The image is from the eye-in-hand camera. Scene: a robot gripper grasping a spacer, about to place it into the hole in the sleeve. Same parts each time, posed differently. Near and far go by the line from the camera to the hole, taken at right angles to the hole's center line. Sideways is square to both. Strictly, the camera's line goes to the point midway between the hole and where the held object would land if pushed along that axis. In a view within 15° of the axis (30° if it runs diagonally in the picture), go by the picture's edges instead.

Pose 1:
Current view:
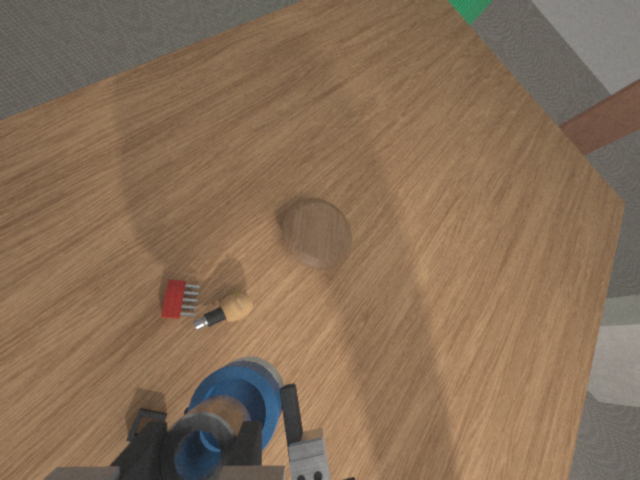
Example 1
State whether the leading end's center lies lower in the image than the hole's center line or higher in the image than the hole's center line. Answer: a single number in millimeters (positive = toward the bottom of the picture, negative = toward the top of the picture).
0.0

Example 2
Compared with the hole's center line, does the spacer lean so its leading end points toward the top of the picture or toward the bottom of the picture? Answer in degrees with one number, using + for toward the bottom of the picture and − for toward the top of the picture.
0

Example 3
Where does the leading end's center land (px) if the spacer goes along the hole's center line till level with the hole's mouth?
(232, 414)

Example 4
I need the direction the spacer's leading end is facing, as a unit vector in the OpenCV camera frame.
[-0.01, 0.22, 0.97]

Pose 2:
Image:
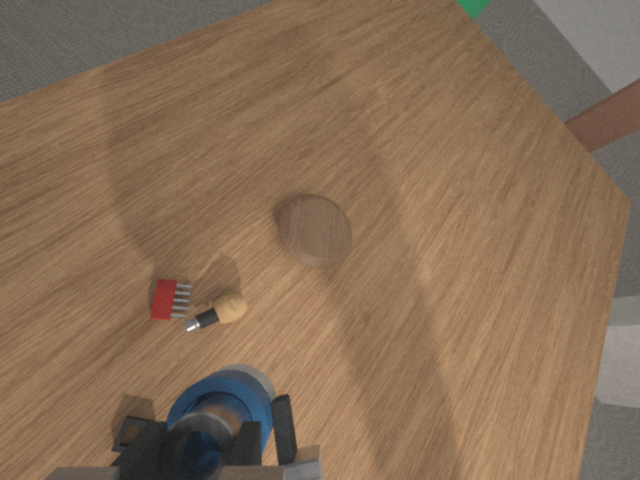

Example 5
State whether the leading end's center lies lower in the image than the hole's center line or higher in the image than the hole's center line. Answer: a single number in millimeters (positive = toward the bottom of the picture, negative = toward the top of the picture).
-1.3

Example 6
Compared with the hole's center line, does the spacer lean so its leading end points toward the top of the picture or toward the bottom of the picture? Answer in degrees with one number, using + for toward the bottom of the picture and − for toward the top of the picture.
0

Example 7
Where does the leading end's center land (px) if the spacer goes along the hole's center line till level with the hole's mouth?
(221, 429)

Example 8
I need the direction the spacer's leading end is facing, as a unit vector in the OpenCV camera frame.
[0.01, 0.22, 0.97]

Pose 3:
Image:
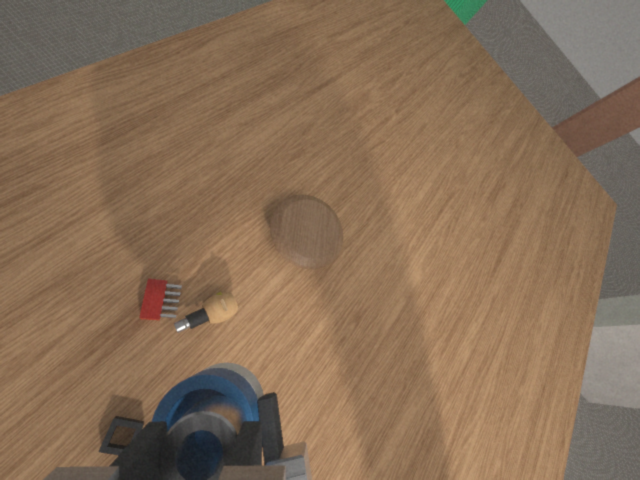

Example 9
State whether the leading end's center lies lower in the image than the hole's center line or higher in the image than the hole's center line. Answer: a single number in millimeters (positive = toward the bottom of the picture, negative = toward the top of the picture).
-0.5

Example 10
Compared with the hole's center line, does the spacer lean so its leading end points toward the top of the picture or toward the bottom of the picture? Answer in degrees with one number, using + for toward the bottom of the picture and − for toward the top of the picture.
+1

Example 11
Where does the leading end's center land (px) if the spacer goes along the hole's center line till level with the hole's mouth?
(216, 428)

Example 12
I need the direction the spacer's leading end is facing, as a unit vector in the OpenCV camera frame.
[-0.11, 0.24, 0.97]

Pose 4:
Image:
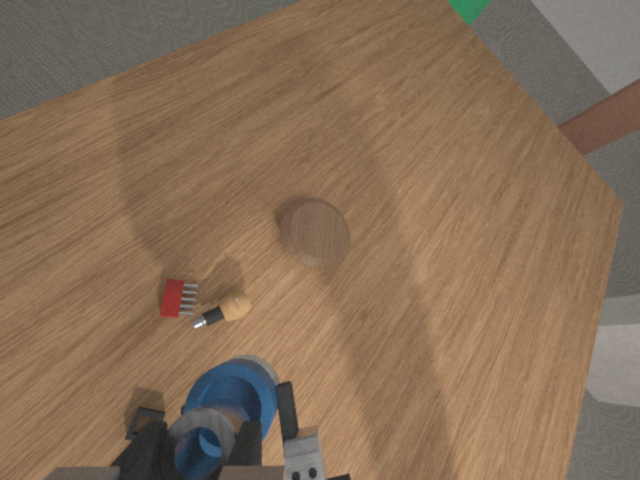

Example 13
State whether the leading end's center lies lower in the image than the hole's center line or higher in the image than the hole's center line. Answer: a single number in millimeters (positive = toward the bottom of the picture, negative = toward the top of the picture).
+2.5

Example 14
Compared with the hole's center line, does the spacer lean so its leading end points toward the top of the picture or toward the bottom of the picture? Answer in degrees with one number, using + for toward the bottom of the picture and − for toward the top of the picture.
+6

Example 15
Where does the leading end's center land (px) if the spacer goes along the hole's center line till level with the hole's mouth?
(232, 416)

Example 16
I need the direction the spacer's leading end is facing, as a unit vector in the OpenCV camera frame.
[-0.01, 0.32, 0.95]

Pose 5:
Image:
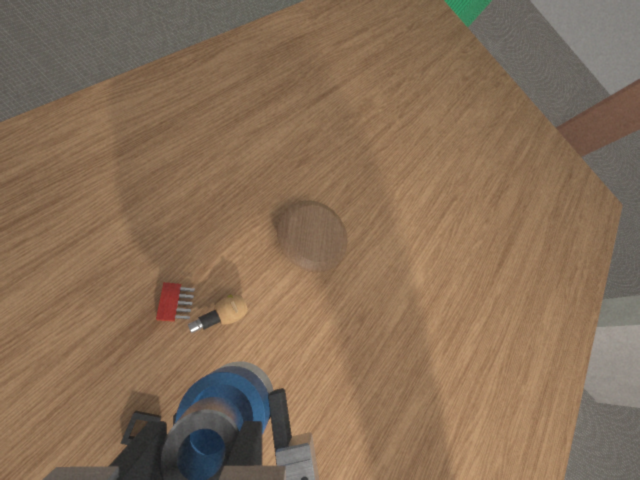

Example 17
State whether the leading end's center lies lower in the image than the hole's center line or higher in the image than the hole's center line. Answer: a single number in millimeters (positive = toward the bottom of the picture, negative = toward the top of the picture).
-2.3

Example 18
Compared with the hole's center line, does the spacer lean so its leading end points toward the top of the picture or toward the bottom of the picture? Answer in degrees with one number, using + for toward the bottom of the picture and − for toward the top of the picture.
+3

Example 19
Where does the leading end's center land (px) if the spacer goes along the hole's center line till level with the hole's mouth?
(226, 414)

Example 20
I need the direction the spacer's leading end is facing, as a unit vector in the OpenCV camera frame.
[-0.21, 0.27, 0.94]

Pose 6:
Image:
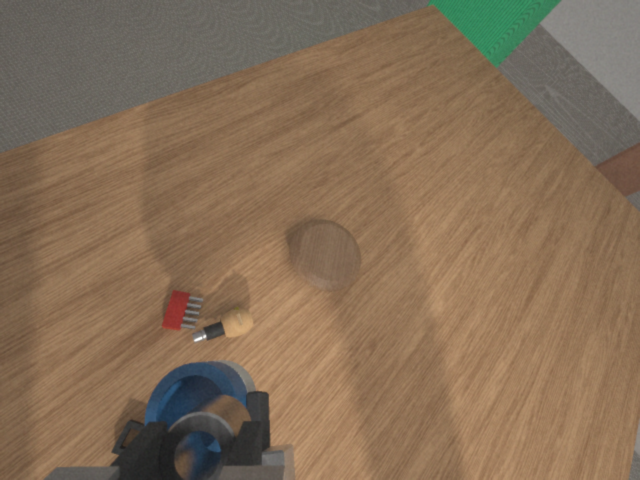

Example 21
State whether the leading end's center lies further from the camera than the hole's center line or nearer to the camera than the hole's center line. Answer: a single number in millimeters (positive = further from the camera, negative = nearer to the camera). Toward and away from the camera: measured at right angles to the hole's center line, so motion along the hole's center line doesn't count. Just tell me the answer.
-14.0

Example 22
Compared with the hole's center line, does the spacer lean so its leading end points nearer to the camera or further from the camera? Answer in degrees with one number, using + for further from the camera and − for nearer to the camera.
+1

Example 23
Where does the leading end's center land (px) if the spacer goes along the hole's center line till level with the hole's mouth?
(228, 424)

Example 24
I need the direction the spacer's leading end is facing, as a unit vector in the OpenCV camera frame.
[-0.01, 0.22, 0.97]

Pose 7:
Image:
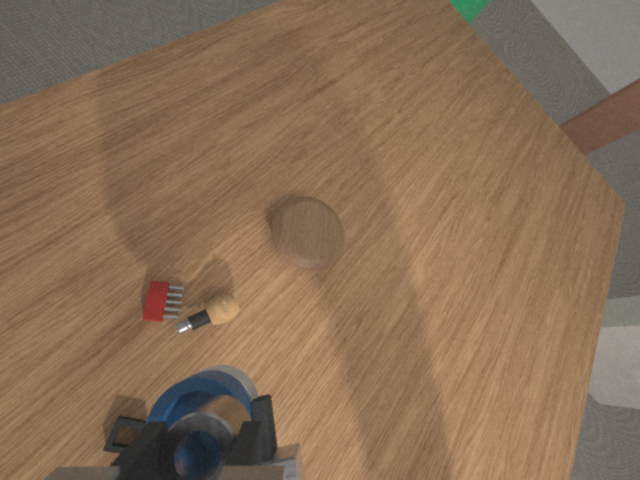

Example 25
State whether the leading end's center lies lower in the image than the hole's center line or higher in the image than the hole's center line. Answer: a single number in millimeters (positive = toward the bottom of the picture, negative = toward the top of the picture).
-2.4

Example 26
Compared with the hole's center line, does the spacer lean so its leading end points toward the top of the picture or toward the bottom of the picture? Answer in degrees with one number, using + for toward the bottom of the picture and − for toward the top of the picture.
0

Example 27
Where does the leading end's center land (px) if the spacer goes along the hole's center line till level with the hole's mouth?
(223, 424)

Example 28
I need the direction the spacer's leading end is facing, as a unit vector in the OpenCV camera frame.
[-0.01, 0.23, 0.97]

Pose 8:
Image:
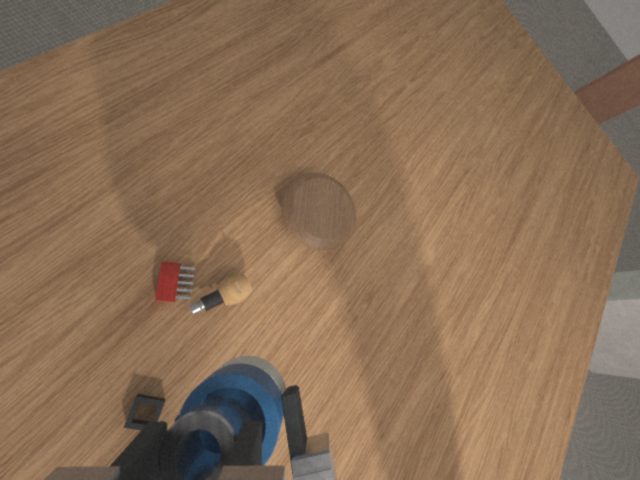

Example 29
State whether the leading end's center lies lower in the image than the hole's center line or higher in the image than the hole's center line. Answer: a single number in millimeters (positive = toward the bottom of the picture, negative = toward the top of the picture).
+0.3

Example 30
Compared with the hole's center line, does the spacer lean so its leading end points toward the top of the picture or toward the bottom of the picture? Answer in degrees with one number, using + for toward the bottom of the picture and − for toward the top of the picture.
+7

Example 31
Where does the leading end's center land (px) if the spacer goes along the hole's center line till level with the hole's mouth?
(221, 428)

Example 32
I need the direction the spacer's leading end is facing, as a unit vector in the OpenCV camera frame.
[0.00, 0.26, 0.97]
